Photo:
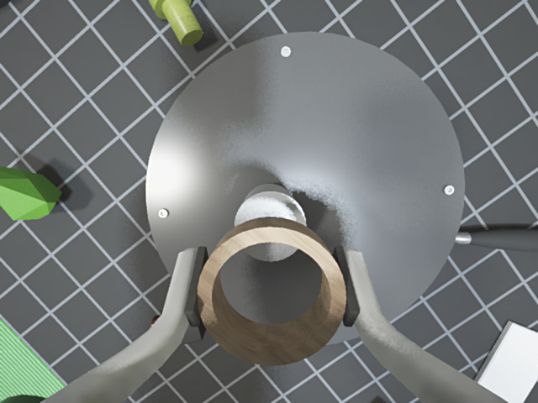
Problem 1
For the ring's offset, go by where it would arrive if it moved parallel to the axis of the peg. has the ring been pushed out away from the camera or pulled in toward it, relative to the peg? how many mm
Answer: pushed out away from the camera, 9 mm

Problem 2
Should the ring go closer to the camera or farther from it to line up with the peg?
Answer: Closer

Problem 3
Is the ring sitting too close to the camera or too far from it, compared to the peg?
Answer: Too far
